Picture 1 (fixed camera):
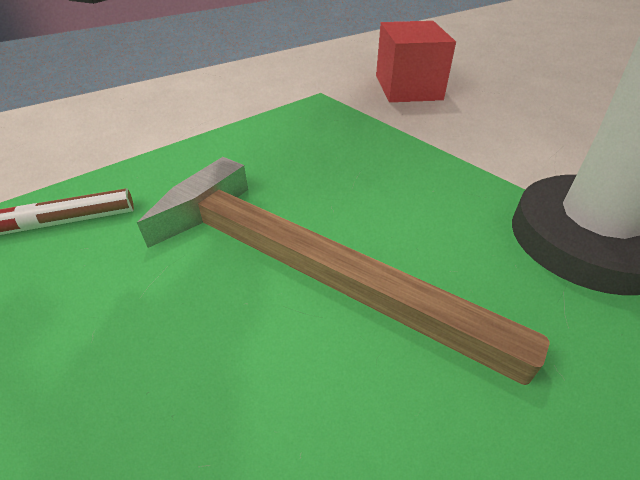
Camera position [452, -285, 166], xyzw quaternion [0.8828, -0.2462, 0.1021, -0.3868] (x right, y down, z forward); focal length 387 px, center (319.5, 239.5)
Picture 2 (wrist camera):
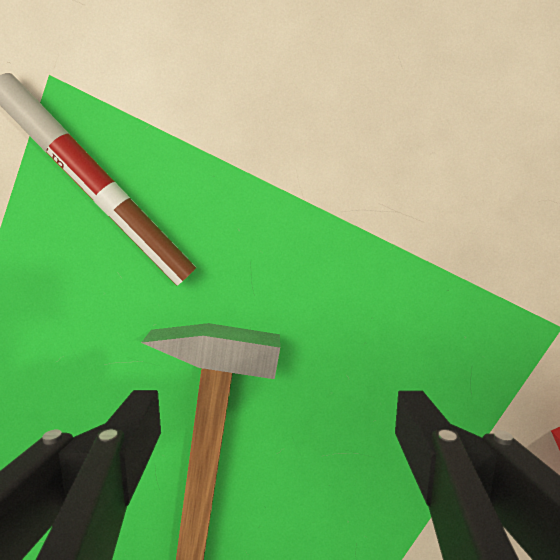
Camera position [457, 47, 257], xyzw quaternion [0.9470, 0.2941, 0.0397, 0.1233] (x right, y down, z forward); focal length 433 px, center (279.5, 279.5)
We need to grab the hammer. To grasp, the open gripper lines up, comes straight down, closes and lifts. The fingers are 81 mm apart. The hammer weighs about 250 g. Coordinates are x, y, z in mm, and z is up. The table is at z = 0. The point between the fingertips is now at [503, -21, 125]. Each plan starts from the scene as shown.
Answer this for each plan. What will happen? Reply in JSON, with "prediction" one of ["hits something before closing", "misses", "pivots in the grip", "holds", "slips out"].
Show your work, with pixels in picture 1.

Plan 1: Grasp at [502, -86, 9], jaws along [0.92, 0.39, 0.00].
Open fingertips: [181, 245] and [272, 181]
Their height above the table: 9 mm
Way in: clear.
The fingers overlap it by 6 mm from their tips.
Width at the pads: 18 mm
Once gripped, the pads press on it head-on.
Weight: about 250 g
Center of mass: [219, 204], 11 mm horizontally from the middle of where it's gripped
The pads can hold that.
Answer: {"prediction": "holds"}

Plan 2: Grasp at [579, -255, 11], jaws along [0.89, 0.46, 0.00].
Open fingertips: [515, 435] and [548, 292]
Their height above the table: 11 mm
Way in: clear.
The fingers overlap it by 5 mm from their tips.
Width at the pads: 18 mm
Once gripped, the pads press on it head-on.
Weight: about 250 g
Center of mass: [219, 204], 195 mm horizontally from the middle of where it's gripped
That's more twist than the pads can resist.
Answer: {"prediction": "pivots in the grip"}

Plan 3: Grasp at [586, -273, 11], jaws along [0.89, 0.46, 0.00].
Open fingertips: [570, 470] and [590, 310]
Their height above the table: 11 mm
Way in: clear.
Between the pads: nothing. They close 7 mm to the side of it.
Answer: {"prediction": "misses"}

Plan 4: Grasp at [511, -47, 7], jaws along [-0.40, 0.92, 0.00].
Open fingertips: [186, 164] and [265, 200]
Their height above the table: 7 mm
Way in: clear.
The fingers overlap it by 14 mm from their tips.
Width at the pads: 21 mm
Once gripped, the pads press on it head-on.
Weight: about 250 g
Center of mass: [219, 204], 30 mm horizontally from the middle of where it's gripped
The pads can hold that.
Answer: {"prediction": "holds"}

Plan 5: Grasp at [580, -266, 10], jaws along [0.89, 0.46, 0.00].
Open fingertips: [543, 462] and [570, 307]
Their height above the table: 10 mm
Way in: clear.
The fingers overlap it by 5 mm from their tips.
They meet a corner or a slope.
That's too steep for friction to hold.
Answer: {"prediction": "slips out"}
